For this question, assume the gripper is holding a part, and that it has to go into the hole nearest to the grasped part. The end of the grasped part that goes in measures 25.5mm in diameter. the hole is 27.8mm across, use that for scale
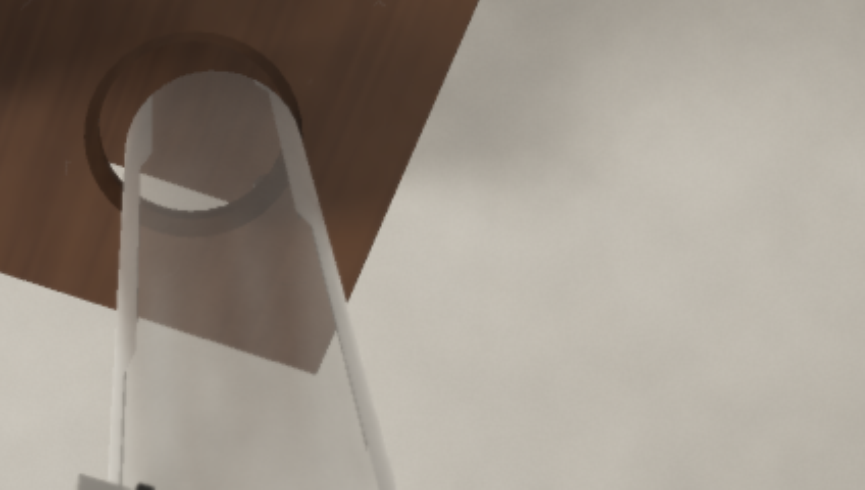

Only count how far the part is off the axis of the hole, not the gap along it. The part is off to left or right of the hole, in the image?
Right
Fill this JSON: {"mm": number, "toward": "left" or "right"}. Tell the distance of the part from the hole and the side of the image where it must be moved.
{"mm": 2.7, "toward": "left"}
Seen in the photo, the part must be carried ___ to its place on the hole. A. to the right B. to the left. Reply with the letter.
B
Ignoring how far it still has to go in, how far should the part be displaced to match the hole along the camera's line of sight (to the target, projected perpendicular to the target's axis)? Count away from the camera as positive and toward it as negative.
-1.9 mm
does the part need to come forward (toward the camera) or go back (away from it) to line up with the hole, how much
forward, 1.9 mm
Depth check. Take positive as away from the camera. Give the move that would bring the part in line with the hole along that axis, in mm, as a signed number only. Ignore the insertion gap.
-1.9
